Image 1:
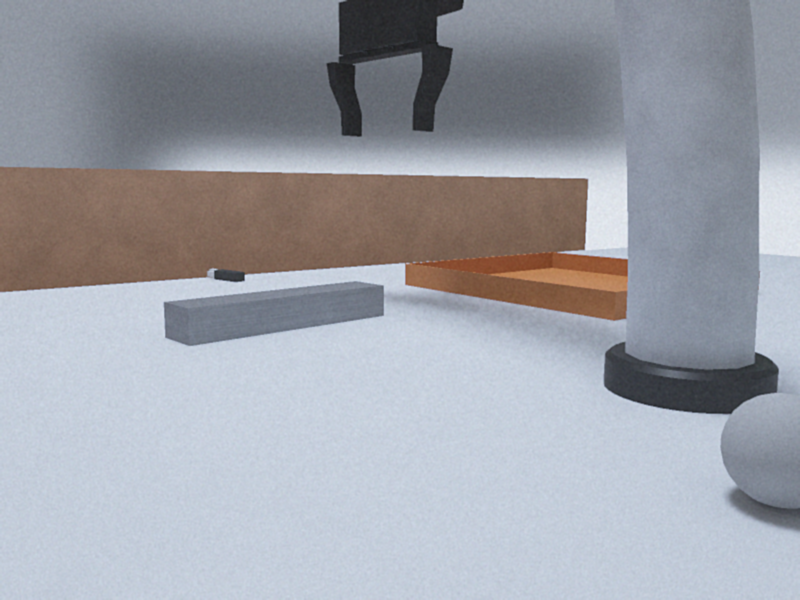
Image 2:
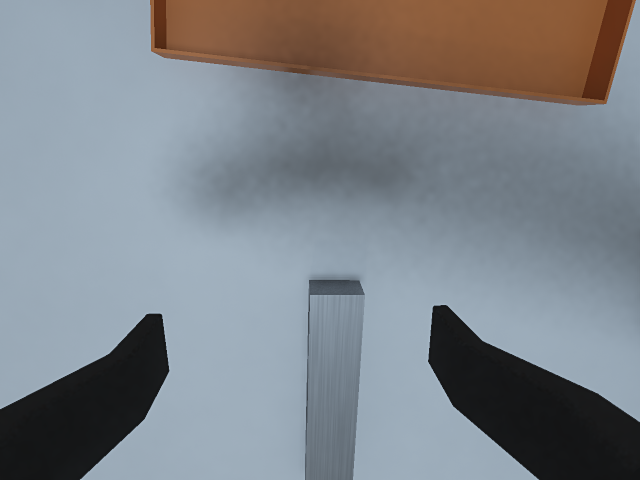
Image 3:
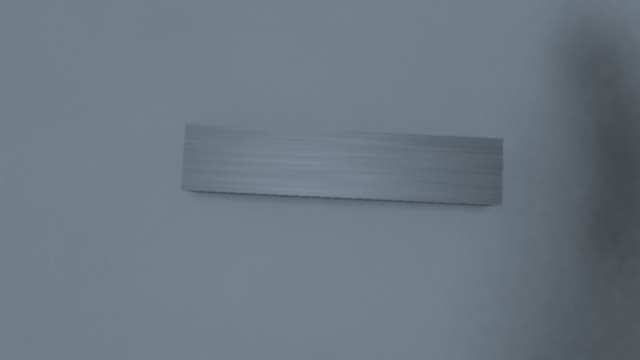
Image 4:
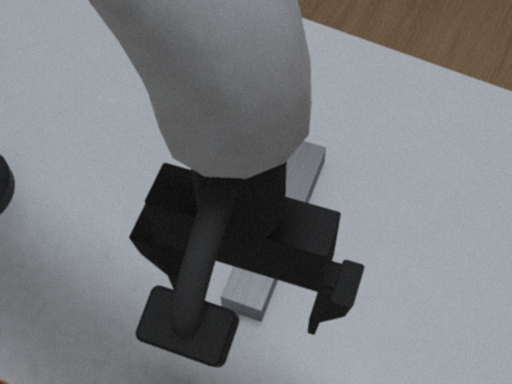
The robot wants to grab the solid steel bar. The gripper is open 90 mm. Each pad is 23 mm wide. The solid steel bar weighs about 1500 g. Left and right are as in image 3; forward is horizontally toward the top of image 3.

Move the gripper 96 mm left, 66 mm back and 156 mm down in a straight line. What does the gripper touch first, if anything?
The solid steel bar
